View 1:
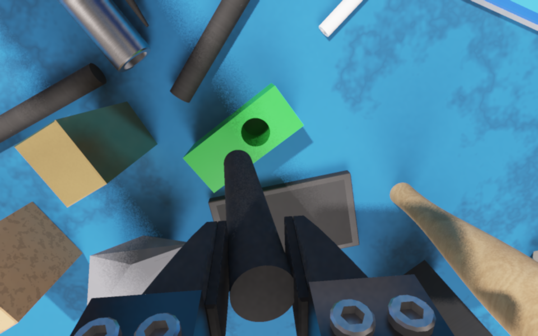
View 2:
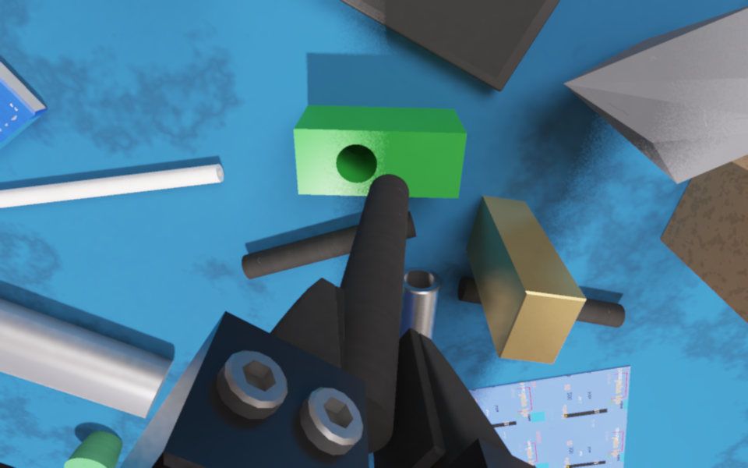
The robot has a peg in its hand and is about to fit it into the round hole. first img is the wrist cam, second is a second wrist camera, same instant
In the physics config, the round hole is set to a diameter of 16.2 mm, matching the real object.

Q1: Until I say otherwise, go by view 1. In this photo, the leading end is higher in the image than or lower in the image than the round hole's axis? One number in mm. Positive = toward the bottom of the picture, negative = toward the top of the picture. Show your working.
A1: Leading end at (238, 163), round hole at (255, 132)
Gap along the axis ≈ 29.7 mm
Pushed straight in, it lands at (240, 148)
Its miss has a component of 15.7 px toward the bottom of the picture
Scale that way ≈ 1.76 px/mm
Offset = 15.7 / 1.76 = 8.9 mm
So: 8.9

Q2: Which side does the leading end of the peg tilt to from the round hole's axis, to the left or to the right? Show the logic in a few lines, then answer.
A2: Leading end at (238, 163)
50 mm back along its center line: (246, 208)
If it were straight, that would be at (230, 208)
The difference has a component of 16.1 px to the right
At about 3.15 px/mm, that's 16.1 / 3.15 = 5.1 mm
Its tail end leans asin(5.1 / 50) = 6° that way, so its leading end points to the left
So: left

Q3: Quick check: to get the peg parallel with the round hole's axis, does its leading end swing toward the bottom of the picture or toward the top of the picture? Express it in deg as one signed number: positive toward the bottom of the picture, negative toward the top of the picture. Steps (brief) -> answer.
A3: Leading end at (238, 163)
50 mm back along its center line: (246, 208)
If it were straight, that would be at (230, 208)
The difference has a component of 0.2 px toward the bottom of the picture
At about 2.87 px/mm, that's 0.2 / 2.87 = 0.1 mm
Its tail end leans asin(0.1 / 50) = 0° that way
So: 0

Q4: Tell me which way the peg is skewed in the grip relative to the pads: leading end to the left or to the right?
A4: left
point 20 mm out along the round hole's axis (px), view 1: (255, 140)
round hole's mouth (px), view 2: (356, 164)
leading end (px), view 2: (388, 193)
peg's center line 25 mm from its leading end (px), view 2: (382, 226)
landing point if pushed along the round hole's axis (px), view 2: (388, 160)
